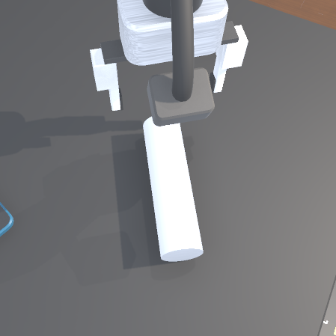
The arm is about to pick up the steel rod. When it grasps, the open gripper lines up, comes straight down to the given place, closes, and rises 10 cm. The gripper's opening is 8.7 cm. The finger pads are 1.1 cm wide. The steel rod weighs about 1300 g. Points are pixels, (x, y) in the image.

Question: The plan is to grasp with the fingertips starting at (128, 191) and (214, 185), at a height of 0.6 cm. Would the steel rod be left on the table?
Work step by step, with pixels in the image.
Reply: Way in: clear.
The fingers overlap it by 3.3 cm from their tips.
Width at the pads: 3.8 cm
Once gripped, the pads press on it head-on.
Weight: about 1300 g
Center of mass: (170, 184), 0.2 cm horizontally from the middle of where it's gripped
The pads can hold that.
Answer: No.
